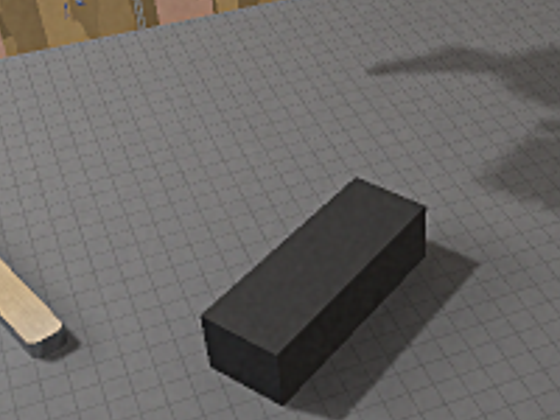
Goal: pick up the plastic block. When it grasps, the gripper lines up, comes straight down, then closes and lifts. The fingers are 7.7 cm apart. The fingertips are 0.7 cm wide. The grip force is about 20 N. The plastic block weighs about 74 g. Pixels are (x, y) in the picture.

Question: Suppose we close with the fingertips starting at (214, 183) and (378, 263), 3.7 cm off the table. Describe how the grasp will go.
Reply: The fingers miss it, and close on air.
